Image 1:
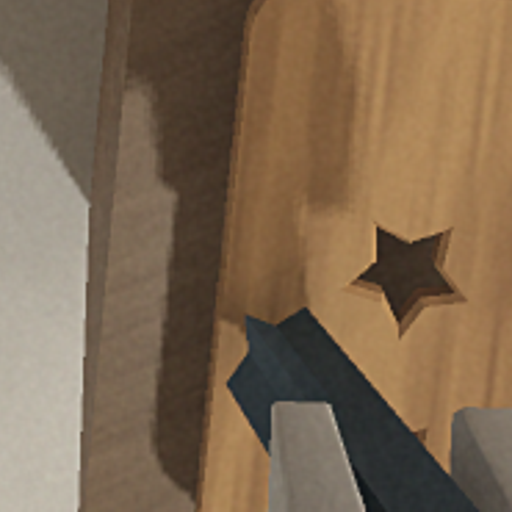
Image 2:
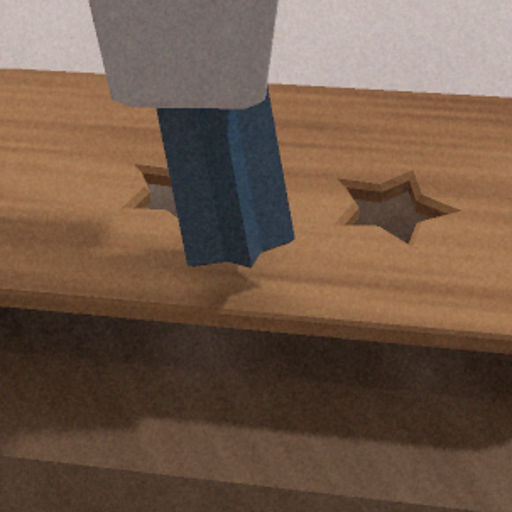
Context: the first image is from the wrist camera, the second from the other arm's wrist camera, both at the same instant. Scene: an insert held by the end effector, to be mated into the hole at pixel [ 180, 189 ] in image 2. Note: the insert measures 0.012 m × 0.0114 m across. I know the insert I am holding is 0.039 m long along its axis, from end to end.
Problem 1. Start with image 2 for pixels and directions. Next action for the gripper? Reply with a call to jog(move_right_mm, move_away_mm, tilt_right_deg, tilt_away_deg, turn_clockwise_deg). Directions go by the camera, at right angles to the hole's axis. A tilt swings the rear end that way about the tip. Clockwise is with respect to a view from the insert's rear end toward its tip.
jog(-6.4, 16.0, 10, -14, 3)
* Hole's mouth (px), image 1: [406, 276]
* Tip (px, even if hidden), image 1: [274, 356]
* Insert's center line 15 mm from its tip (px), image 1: [335, 440]
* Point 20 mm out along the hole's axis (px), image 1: [467, 416]
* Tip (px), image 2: [237, 249]
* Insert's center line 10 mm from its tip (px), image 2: [221, 164]
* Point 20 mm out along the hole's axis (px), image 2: [176, 45]
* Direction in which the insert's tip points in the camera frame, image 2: [0.20, 0.95, 0.24]
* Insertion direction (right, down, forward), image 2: [0.06, 0.87, 0.49]
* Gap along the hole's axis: 3.6 mm
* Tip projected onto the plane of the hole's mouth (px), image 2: [237, 275]
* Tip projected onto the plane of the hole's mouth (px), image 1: [269, 333]
